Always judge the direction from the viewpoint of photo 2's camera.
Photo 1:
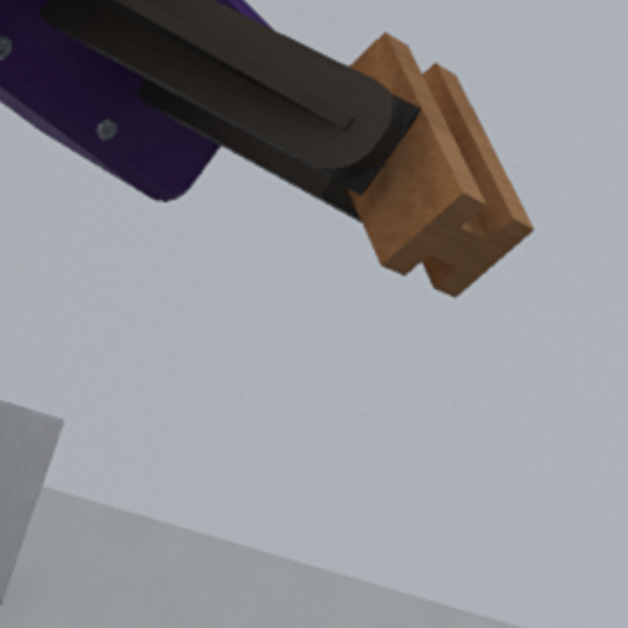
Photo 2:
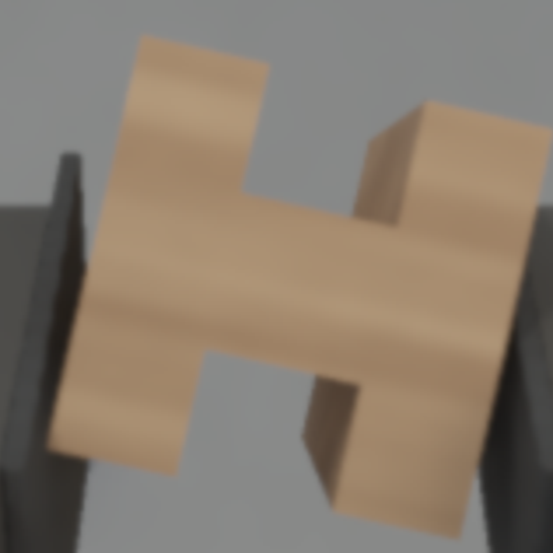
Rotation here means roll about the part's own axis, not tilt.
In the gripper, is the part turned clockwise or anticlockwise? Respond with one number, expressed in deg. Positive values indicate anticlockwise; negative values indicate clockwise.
-13

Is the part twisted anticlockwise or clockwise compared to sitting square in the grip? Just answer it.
clockwise
